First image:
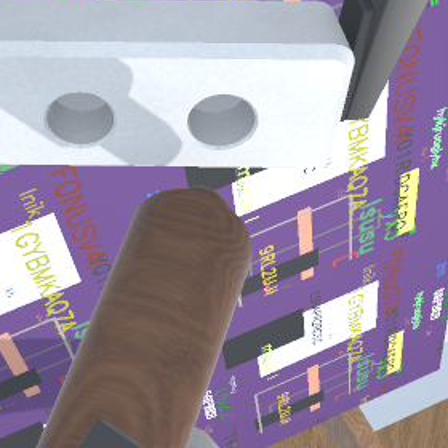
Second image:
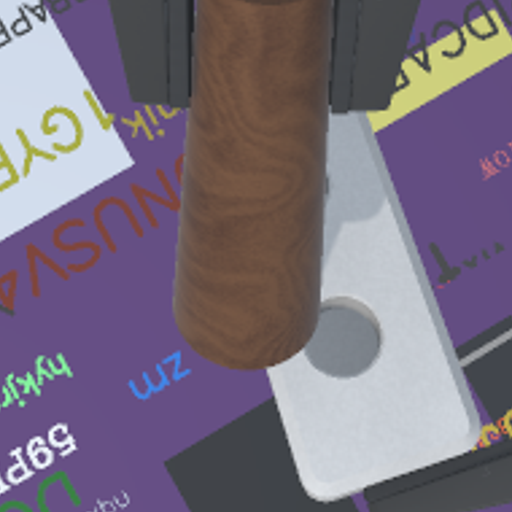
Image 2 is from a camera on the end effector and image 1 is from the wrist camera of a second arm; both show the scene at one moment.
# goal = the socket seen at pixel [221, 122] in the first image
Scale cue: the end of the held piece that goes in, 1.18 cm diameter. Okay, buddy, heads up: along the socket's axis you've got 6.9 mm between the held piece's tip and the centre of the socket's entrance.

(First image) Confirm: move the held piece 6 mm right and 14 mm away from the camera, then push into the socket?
No. That move goes the wrong way. Tilt the held piece's back end 16 deg right and 14 deg away from the camera, pivoting on its tip. Move the held piece 6 mm right and 14 mm towards the camera. Then slide it straight in.
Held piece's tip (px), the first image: [202, 208]
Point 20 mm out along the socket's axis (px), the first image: [235, 205]
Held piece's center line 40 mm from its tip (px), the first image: [139, 374]
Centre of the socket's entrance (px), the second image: [342, 334]
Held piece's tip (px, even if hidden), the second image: [244, 339]
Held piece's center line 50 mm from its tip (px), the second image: [257, 126]
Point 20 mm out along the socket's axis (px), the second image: [345, 310]
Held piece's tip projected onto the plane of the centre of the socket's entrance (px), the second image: [246, 346]
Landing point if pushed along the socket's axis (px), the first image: [199, 181]
